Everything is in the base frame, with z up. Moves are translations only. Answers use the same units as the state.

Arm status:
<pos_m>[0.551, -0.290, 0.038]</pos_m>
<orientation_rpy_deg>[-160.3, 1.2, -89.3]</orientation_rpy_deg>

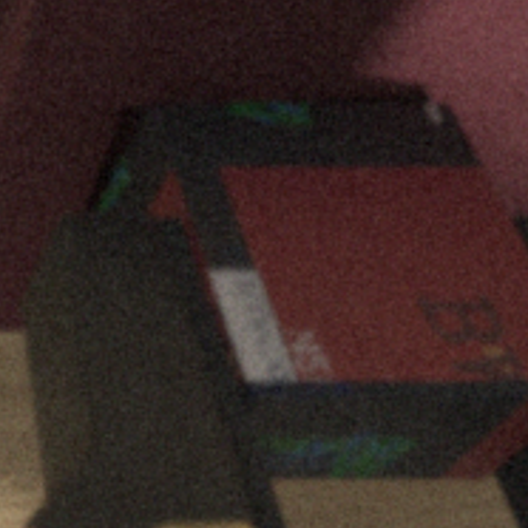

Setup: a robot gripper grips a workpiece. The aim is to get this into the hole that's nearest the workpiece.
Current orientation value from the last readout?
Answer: [-160.3, 1.2, -89.3]

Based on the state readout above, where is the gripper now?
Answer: [0.551, -0.290, 0.038]
